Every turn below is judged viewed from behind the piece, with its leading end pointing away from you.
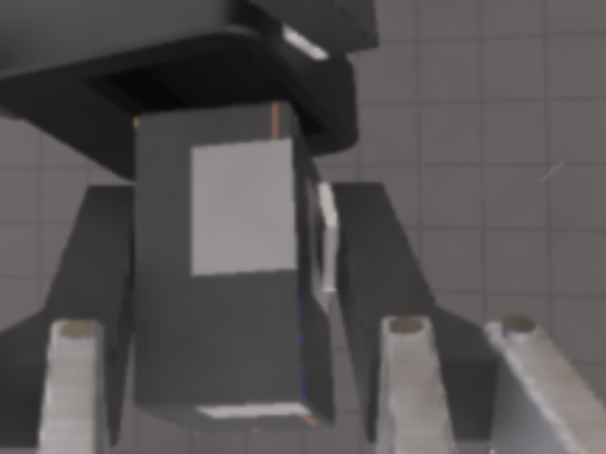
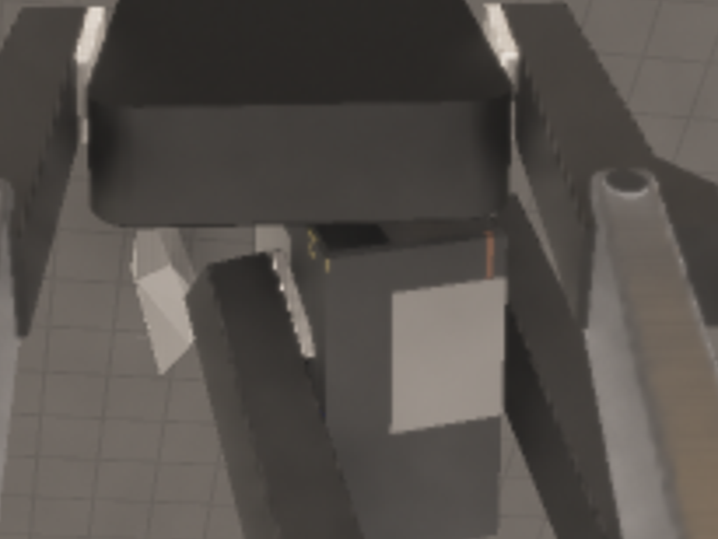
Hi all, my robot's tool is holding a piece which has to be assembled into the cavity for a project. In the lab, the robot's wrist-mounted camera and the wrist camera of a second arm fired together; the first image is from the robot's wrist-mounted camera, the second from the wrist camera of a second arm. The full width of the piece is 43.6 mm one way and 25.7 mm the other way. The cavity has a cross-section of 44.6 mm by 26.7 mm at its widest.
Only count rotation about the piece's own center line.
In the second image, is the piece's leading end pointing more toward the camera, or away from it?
Toward
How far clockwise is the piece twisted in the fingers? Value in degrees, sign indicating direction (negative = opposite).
-12
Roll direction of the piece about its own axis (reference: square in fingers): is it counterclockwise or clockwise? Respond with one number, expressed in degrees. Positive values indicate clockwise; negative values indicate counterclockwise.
-12
